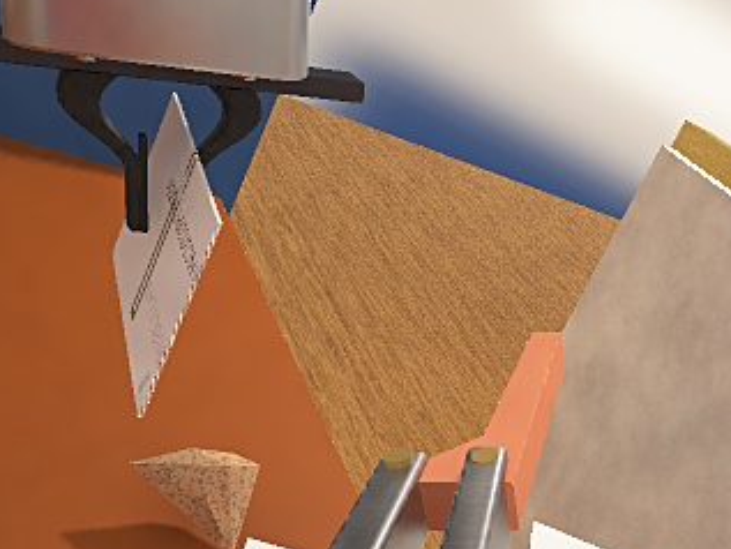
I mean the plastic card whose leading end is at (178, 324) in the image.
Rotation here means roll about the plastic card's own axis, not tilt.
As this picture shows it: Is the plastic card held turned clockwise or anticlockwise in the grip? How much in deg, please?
Clockwise, 17 deg
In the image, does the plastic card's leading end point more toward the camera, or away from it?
Toward
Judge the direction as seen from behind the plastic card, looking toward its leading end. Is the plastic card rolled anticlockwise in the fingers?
Yes
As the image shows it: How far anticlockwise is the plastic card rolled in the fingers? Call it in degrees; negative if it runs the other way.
-17
